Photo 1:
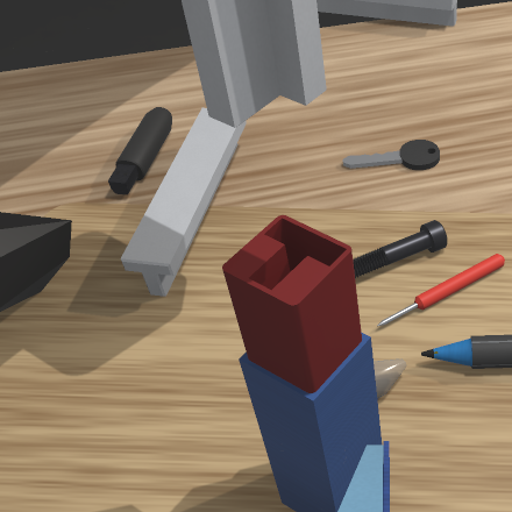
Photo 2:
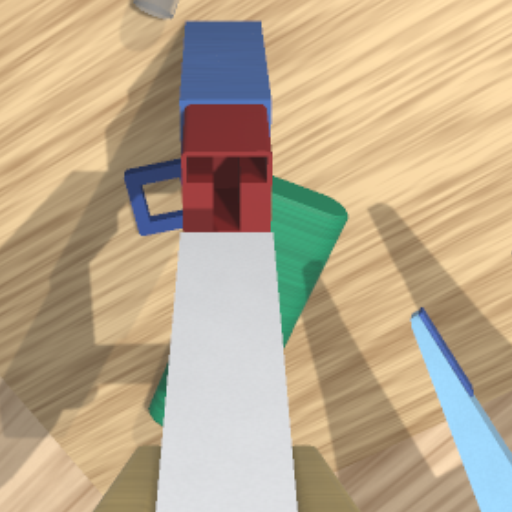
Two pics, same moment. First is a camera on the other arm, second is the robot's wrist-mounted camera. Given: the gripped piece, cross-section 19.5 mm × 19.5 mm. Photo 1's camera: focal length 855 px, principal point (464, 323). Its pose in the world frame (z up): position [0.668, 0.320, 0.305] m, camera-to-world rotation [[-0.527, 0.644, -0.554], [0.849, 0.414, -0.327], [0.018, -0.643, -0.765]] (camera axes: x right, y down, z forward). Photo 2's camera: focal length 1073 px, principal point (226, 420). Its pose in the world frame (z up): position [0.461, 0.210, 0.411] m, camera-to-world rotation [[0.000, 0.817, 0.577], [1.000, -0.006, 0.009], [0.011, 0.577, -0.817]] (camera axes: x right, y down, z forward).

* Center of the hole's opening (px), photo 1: (287, 258)
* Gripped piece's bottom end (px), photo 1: (256, 101)
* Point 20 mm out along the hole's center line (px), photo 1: (274, 193)
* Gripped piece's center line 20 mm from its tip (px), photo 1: (239, 5)
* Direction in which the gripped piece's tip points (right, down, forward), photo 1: [-0.02, 0.66, 0.75]
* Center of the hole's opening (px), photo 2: (226, 194)
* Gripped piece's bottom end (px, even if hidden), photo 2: (226, 272)
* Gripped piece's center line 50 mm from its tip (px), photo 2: (226, 397)
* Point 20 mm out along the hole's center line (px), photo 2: (227, 229)
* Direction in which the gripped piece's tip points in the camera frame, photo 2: [0.00, -0.56, 0.83]
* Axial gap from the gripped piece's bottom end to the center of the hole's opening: 0.0431 m
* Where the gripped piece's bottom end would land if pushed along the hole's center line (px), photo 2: (224, 192)
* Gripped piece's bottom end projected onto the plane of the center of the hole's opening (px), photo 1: (287, 255)
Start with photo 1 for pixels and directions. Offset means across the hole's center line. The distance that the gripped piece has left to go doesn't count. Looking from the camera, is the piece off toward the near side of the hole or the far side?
Far side
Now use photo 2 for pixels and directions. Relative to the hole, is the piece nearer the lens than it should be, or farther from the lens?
Nearer
